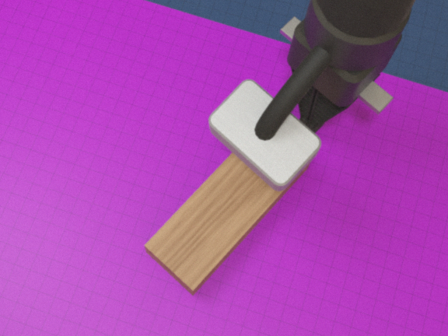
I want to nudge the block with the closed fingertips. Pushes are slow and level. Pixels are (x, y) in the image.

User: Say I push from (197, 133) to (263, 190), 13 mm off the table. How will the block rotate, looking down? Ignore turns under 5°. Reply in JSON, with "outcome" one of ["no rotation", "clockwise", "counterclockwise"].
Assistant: {"outcome": "clockwise"}
